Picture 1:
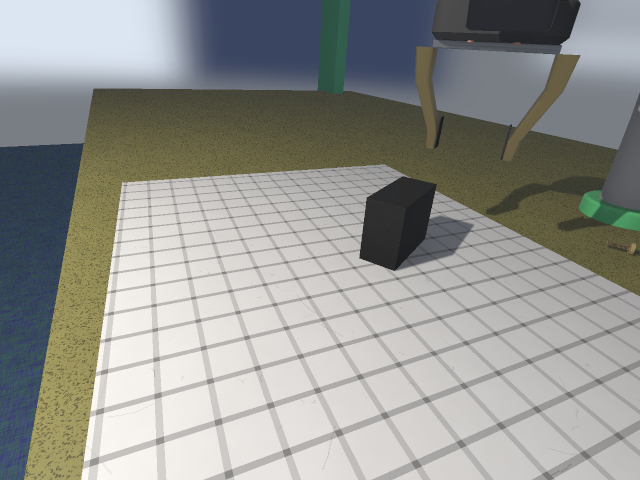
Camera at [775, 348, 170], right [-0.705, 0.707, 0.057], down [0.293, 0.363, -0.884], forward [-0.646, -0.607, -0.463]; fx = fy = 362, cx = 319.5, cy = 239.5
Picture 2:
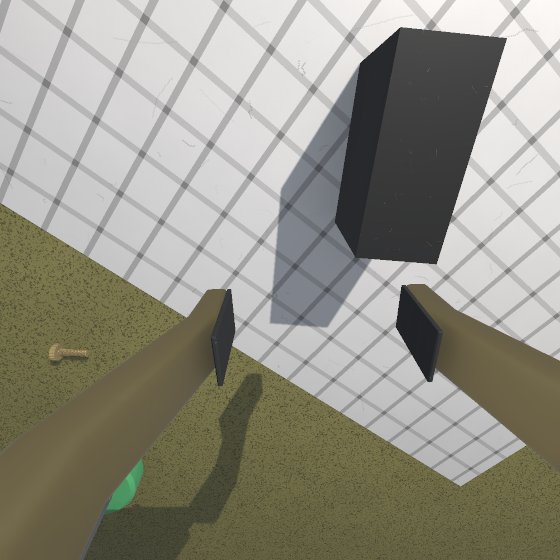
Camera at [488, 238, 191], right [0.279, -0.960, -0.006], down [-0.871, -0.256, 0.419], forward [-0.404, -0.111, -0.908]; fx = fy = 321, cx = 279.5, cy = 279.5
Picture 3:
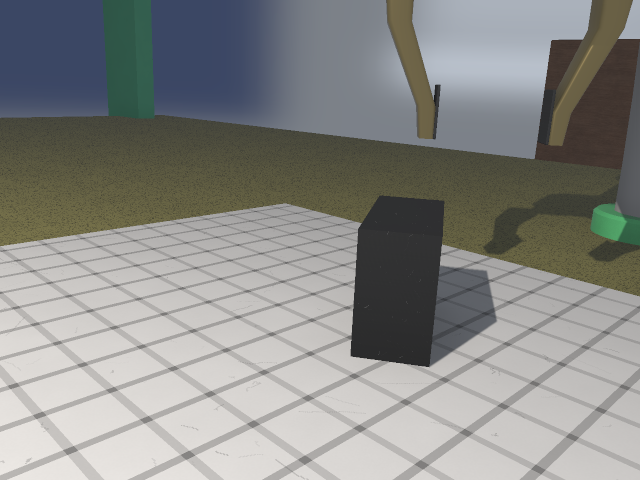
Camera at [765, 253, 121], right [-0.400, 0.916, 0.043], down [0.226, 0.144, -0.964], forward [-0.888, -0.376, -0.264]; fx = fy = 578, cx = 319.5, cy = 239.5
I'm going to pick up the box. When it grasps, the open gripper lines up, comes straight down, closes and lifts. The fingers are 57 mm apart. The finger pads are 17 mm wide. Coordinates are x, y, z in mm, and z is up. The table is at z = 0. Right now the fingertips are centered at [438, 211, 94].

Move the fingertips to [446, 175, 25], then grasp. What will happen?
It slips out as the fingers close.

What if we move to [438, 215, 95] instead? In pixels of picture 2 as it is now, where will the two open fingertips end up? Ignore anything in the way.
[223, 307] and [389, 303]

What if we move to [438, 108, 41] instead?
[434, 307] and [543, 305]

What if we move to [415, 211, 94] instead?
[221, 359] and [373, 356]

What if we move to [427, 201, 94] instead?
[253, 341] and [410, 337]
